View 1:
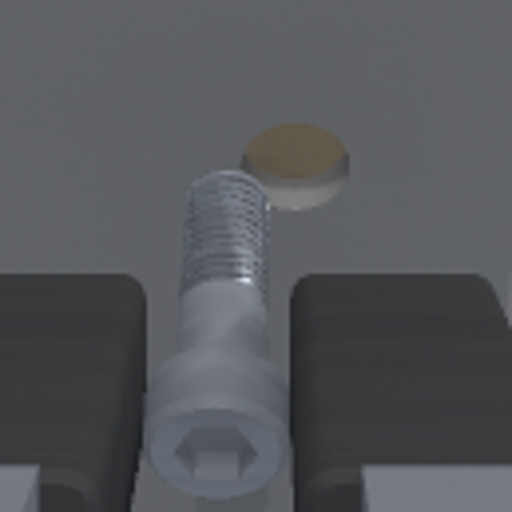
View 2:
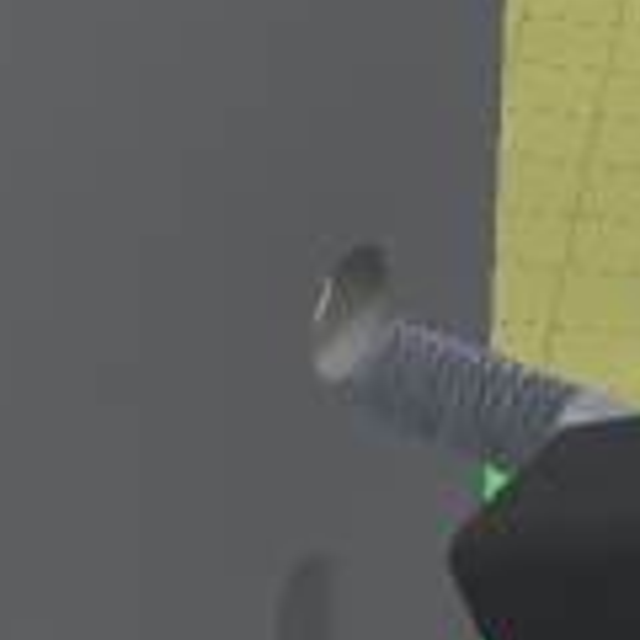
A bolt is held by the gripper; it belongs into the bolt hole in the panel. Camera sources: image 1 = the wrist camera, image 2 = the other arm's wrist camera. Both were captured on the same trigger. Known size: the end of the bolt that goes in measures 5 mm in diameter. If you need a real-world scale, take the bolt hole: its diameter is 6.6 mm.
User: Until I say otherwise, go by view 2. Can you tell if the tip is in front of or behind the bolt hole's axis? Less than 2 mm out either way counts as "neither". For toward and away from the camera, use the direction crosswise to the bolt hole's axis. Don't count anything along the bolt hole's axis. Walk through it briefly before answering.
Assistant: View 2: tip at (385, 366), bolt hole at (350, 313)
View 1: tip at (227, 200), bolt hole at (295, 166)
Let g be the gap along the axis, d the offset away from view 2's camera, and s the offset downward in view 2
s ≈ 1.8 mm
In view 2 it looks 2.2 mm out along the axis: 0.9 g + 0.45 d = 2.2
In view 1 it looks -4.0 mm across the axis (right is positive): 0.78 d - 0.62 s = -4.0
Solving: g = 4.3 mm, d = -3.7 mm
Answer: In front
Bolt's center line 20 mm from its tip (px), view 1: (216, 448)
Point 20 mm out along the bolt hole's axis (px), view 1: (299, 393)
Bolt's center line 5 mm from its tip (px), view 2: (481, 405)
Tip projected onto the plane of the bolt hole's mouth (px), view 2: (303, 337)
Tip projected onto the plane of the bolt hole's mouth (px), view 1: (228, 155)
